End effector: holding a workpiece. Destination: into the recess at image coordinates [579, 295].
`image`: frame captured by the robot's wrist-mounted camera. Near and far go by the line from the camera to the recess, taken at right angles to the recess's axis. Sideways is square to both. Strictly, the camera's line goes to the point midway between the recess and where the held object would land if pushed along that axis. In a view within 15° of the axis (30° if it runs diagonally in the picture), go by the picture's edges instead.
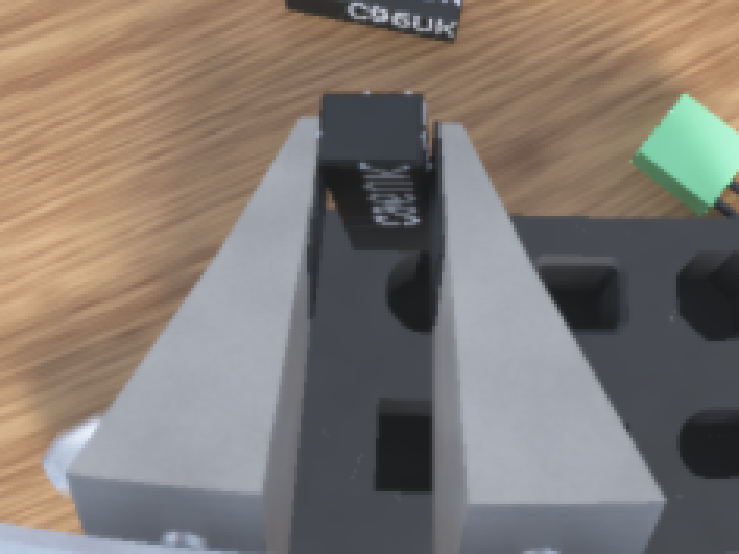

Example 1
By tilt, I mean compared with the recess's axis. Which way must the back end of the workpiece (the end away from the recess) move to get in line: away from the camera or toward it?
Away from the camera

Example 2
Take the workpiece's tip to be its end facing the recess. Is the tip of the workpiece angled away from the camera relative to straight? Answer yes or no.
yes

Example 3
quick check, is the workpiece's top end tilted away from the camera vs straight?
no

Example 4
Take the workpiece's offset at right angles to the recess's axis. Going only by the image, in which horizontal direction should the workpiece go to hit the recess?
Rightward

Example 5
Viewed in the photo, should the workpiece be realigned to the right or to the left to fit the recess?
Right

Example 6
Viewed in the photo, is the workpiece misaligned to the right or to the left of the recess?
Left

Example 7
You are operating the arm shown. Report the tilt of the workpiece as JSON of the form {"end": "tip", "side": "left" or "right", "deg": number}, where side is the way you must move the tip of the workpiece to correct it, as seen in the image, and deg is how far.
{"end": "tip", "side": "left", "deg": 4}

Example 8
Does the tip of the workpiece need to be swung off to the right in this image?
No.

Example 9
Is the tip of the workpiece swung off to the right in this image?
Yes.
